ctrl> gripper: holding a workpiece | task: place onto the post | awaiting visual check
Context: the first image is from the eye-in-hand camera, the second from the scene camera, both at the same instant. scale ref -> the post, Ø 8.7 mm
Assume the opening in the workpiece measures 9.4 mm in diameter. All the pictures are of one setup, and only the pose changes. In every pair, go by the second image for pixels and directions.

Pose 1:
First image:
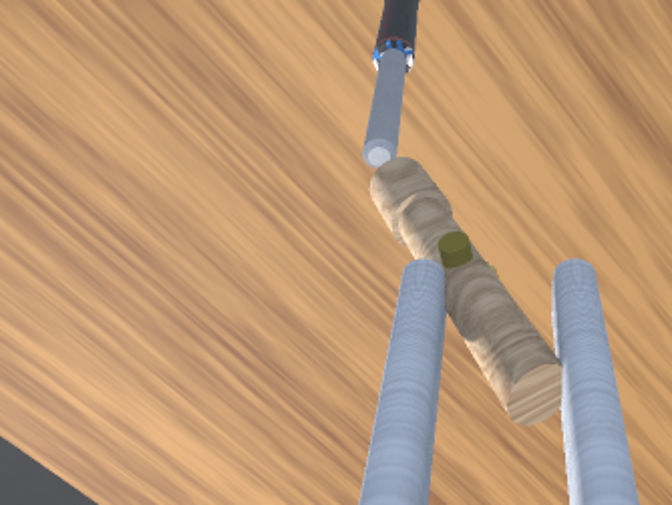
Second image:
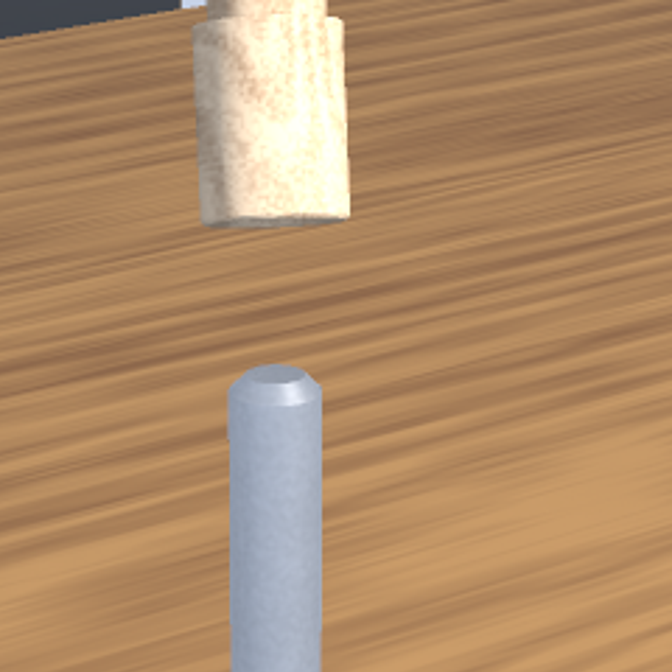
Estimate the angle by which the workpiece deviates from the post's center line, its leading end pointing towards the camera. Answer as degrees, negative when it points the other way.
20

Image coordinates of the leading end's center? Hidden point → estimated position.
(275, 222)

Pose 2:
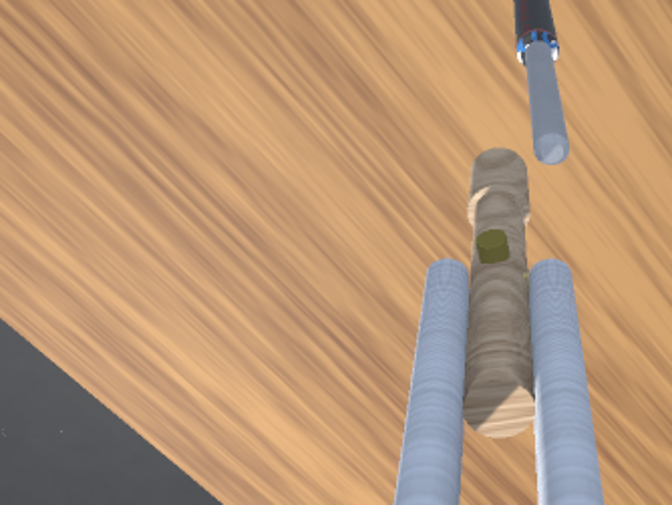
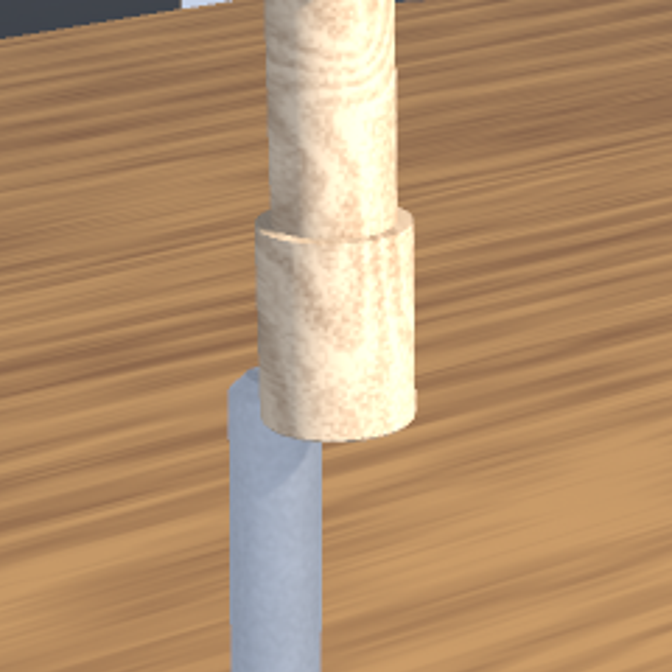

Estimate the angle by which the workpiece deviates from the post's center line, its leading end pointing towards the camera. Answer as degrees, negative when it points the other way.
0

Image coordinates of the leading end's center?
(337, 417)

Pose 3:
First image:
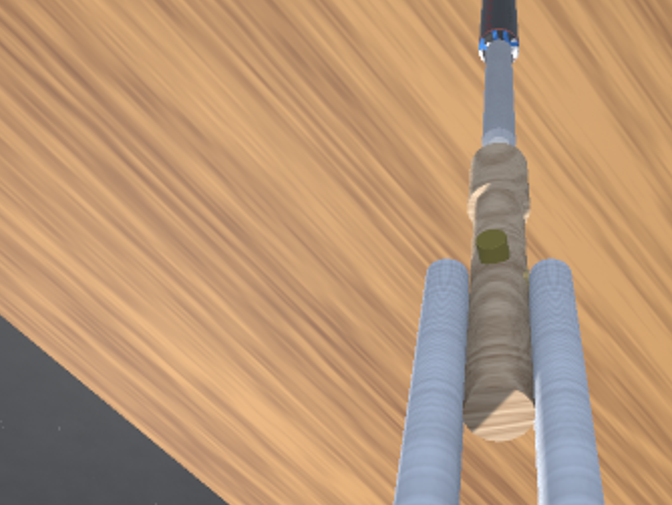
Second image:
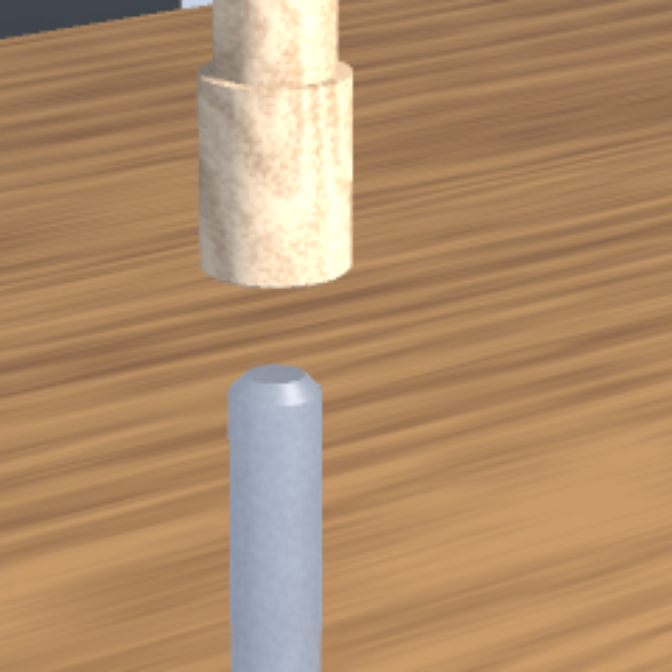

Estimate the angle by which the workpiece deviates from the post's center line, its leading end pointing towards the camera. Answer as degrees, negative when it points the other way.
0

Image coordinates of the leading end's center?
(275, 267)

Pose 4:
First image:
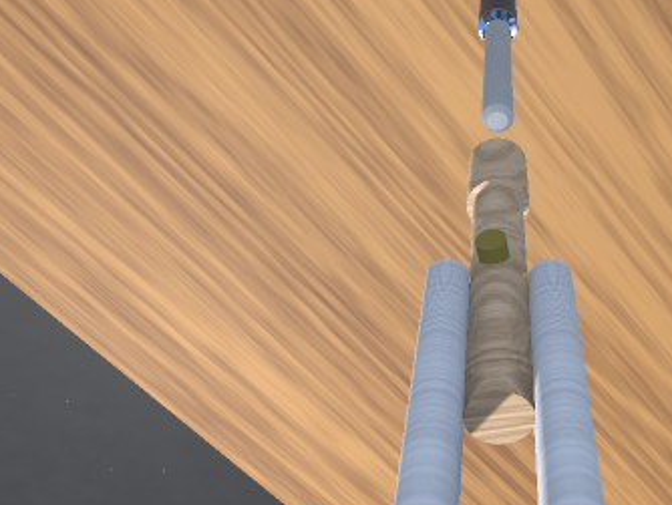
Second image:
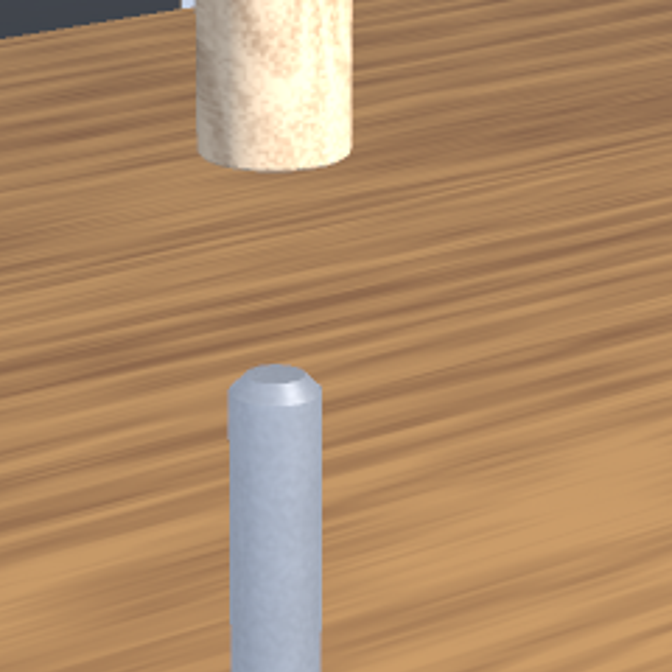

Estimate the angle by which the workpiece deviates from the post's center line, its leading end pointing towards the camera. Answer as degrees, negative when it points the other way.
0

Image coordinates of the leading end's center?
(273, 152)
